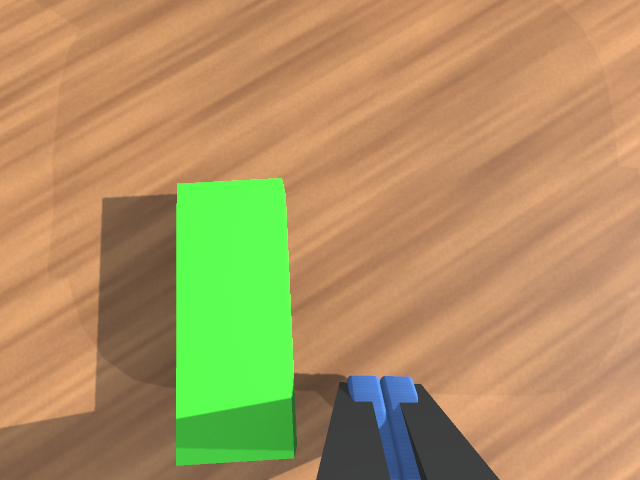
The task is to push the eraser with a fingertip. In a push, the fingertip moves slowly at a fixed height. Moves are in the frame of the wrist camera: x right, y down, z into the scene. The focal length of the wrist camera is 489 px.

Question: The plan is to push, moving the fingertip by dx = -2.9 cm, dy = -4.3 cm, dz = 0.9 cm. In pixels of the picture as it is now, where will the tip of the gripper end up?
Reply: (243, 200)

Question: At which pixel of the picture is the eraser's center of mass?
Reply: (237, 314)

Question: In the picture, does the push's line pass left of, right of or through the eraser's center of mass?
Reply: Right of it

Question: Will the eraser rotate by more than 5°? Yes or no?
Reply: Yes
